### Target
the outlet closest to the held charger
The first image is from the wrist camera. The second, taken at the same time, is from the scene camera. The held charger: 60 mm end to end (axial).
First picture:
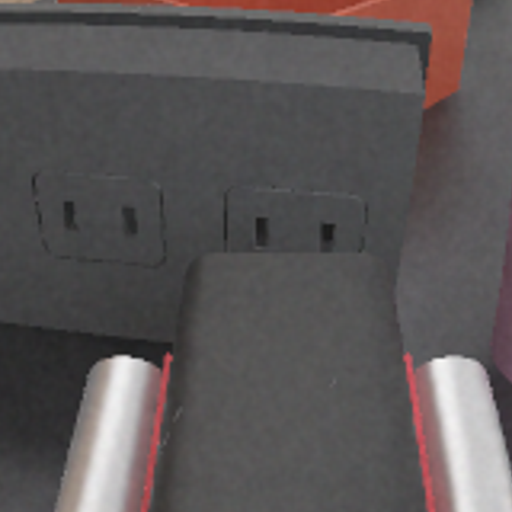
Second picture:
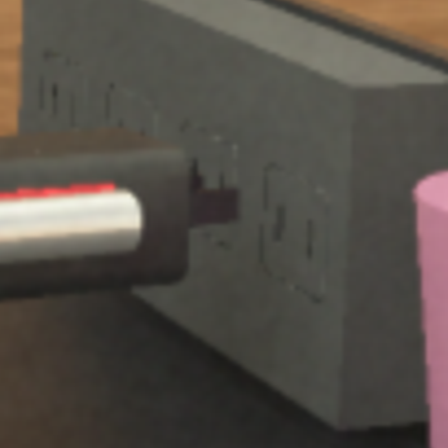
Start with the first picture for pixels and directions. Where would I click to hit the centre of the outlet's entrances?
(293, 236)

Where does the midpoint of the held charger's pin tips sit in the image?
(287, 255)

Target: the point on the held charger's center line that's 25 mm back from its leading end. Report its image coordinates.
(287, 361)

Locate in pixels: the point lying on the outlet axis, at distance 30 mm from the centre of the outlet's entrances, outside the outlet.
(278, 346)

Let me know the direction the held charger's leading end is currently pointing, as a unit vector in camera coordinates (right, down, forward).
[0.00, -0.58, 0.82]

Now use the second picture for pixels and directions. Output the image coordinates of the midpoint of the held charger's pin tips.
(220, 197)

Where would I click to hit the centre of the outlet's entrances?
(294, 231)

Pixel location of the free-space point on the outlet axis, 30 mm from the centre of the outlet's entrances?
(149, 241)

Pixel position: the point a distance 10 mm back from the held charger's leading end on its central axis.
(174, 201)

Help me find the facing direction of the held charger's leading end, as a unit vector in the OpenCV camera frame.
[0.89, -0.01, 0.46]

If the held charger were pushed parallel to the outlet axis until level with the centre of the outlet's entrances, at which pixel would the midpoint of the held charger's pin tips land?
(295, 192)

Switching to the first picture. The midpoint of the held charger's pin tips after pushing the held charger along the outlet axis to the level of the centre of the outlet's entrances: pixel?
(295, 204)

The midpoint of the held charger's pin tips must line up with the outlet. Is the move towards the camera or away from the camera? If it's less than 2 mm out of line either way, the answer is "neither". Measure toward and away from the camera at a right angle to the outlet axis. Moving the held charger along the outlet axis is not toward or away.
Away

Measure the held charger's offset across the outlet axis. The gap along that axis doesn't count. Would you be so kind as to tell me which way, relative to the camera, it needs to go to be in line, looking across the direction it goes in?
Away from the camera

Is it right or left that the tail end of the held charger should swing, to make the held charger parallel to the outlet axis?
Left

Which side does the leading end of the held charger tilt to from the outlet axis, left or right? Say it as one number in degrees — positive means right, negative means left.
-5

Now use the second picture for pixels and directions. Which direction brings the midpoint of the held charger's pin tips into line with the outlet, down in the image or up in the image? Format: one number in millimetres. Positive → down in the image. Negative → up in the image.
+7

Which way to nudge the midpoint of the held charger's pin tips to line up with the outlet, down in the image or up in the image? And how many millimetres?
7 mm down
